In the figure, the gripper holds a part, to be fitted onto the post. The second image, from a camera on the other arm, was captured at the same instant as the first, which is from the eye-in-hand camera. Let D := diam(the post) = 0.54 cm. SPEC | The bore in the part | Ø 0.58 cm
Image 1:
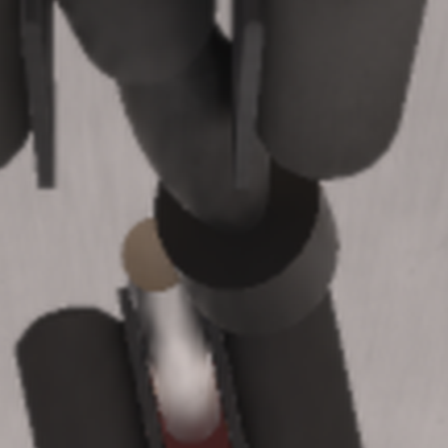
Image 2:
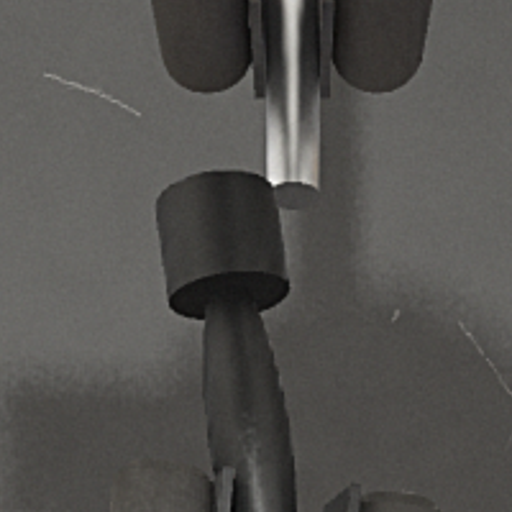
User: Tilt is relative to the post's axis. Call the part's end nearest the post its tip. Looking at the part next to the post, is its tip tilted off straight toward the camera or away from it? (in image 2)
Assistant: Its tip is tilted off toward the camera.

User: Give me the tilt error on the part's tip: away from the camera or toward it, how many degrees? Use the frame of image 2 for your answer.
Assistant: Toward the camera, 3°

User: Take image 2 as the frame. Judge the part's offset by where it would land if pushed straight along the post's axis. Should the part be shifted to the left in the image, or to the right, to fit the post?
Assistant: It should be shifted to the right.

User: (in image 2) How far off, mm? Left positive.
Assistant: 7.5 mm

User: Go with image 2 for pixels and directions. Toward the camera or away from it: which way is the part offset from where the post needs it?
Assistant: Toward

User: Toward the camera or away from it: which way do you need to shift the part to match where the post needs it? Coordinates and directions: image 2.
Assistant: Away

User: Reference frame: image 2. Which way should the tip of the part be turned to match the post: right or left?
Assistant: Right
